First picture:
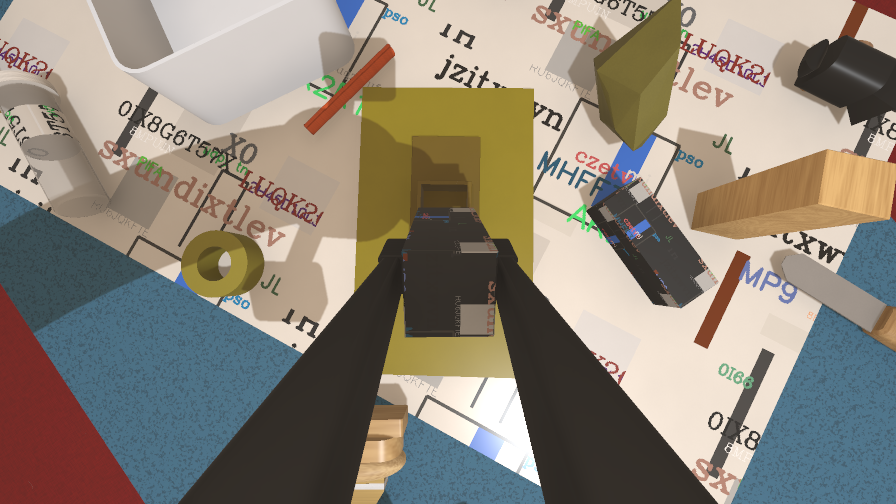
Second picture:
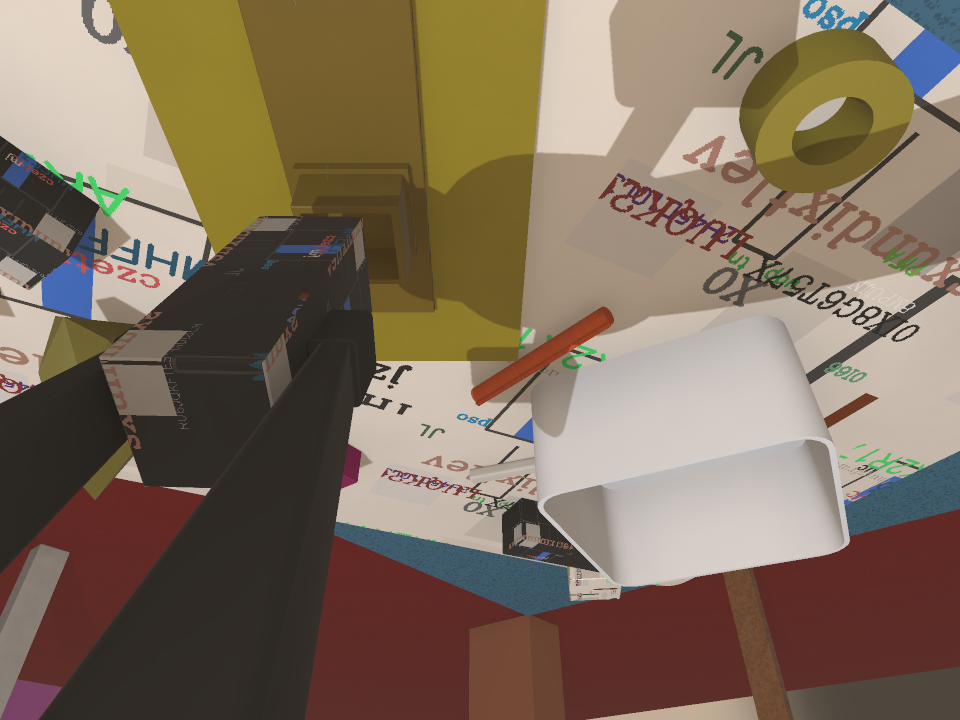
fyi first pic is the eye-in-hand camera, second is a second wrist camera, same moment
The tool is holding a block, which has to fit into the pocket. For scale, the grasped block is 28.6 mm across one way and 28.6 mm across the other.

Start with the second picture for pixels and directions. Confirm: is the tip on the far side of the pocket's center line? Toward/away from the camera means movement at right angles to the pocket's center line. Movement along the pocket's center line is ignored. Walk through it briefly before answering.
Tip at (318, 264), pocket at (352, 248)
Gap along the axis ≈ 30.6 mm
Pushed straight in, it lands at (333, 198)
Its miss has a component of 43.7 px to the near side
Scale that way ≈ 2.33 px/mm
Offset = 43.7 / 2.33 = 18.8 mm
Answer: no

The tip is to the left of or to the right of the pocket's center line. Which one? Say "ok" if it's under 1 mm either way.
left

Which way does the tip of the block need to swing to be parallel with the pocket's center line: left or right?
left

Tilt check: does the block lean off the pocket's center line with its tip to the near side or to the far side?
far side
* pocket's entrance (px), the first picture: (443, 207)
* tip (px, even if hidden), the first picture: (445, 234)
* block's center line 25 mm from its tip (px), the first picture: (446, 247)
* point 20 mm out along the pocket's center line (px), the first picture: (442, 200)
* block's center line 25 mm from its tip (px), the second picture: (292, 300)
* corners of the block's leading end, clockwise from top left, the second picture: (263, 217), (361, 218), (370, 308), (279, 307)
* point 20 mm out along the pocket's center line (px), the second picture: (344, 289)
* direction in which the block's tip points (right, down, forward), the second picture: [0.05, -0.50, 0.87]
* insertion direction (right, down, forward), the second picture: [0.00, -0.78, 0.63]
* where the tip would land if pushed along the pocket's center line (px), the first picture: (447, 240)

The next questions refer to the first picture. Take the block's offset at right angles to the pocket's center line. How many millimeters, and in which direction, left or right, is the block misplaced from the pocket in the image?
2.3 mm, right
